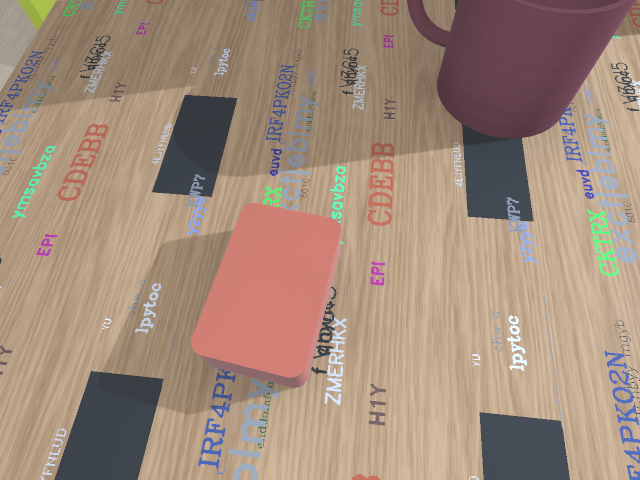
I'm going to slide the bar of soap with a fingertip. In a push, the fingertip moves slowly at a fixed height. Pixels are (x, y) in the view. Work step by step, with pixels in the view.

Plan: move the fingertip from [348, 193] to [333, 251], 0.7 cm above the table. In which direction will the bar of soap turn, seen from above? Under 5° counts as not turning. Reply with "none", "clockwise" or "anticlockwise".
Center of mass: [273, 290]
Looking along the push, its line passes 2.4 cm left of the center of mass.
Pushing on the left turns it clockwise.
Answer: clockwise
